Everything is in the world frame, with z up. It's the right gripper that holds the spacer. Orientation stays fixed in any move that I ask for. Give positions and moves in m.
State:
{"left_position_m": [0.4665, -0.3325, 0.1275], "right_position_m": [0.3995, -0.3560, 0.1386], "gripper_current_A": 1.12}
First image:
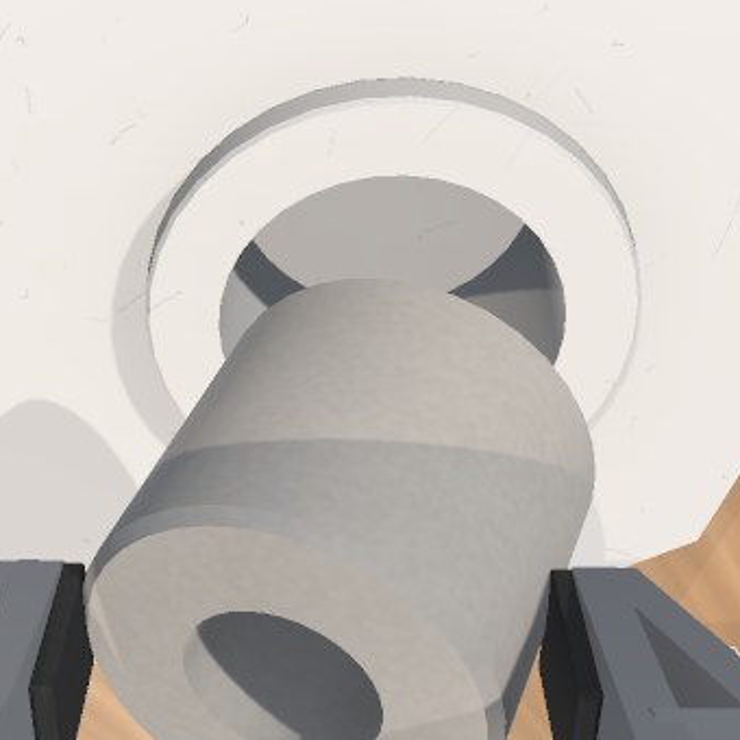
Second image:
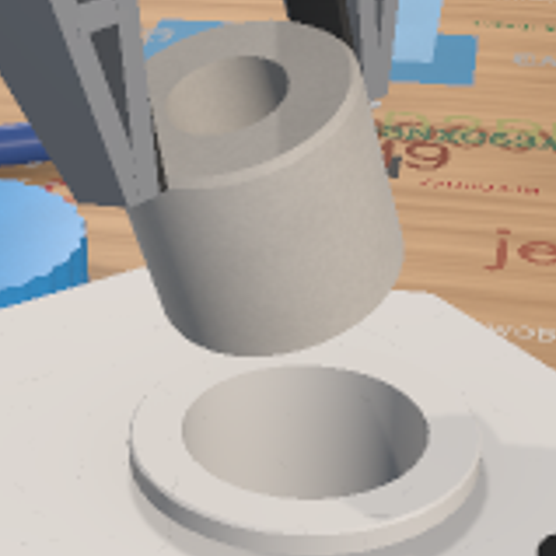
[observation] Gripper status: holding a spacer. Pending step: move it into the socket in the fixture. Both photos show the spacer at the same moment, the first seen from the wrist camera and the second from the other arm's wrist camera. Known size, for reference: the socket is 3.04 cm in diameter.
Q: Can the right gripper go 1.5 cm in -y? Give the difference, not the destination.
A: [0.0000, -0.0150, 0.0000]

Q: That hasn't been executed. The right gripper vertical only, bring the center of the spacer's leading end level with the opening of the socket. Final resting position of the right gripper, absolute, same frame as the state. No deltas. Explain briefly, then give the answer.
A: Now at [0.3995, -0.3560, 0.1386]
Move by [0.0000, 0.0000, -0.0205]
x: 0.3995 + 0.0000 = 0.3995
y: -0.3560 + 0.0000 = -0.3560
z: 0.1386 - 0.0205 = 0.1181
Final answer: [0.3995, -0.3560, 0.1181]

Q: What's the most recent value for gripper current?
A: 1.12 A
